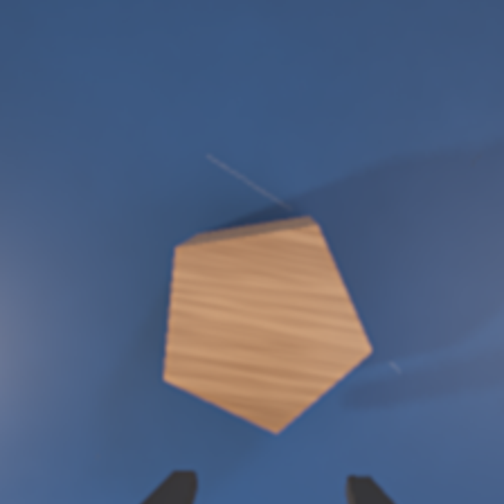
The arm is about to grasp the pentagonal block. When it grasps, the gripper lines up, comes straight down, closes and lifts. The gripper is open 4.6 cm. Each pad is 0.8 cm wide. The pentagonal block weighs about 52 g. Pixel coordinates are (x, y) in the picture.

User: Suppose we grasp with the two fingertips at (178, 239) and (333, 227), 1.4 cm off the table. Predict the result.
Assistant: It's held firmly, and lifts cleanly.
